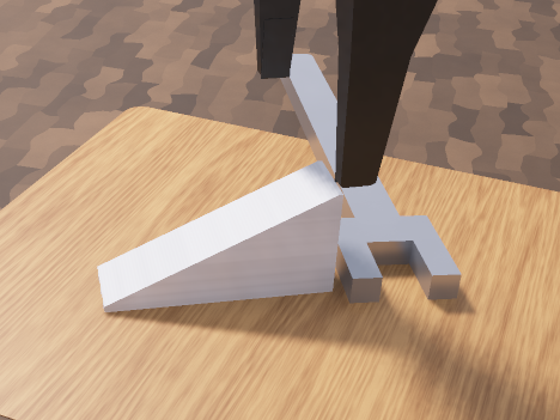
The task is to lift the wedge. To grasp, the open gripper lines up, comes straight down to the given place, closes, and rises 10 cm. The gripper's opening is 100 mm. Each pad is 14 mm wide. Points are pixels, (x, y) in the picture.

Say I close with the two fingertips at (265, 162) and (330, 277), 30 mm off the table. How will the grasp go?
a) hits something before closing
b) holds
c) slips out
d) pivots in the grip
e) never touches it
b
